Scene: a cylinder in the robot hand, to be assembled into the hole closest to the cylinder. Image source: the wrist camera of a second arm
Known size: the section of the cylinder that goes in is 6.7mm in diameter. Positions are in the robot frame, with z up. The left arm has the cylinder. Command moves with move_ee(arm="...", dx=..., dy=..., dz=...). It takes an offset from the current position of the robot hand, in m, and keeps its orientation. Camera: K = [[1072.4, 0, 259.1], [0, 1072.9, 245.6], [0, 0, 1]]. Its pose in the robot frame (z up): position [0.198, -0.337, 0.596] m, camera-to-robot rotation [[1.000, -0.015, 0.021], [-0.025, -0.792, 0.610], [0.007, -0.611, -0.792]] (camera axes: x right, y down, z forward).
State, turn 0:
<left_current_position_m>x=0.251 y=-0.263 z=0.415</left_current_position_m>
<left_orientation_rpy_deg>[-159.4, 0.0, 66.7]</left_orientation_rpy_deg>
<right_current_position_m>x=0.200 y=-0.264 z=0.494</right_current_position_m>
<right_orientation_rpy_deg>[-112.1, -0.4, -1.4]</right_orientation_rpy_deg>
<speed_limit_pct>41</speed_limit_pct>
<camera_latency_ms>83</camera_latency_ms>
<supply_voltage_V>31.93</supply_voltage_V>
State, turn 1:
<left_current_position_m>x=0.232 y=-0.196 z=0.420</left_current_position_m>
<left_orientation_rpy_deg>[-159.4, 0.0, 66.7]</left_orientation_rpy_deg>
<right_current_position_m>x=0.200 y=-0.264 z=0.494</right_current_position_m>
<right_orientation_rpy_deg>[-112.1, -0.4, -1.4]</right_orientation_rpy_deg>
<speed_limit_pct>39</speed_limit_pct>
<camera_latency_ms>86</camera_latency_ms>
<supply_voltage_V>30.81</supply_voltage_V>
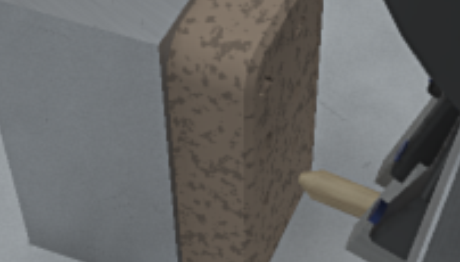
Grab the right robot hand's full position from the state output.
x=0.200 y=-0.264 z=0.494
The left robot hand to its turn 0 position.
move_ee(arm="left", dx=0.019, dy=-0.067, dz=-0.005)
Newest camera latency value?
86 ms
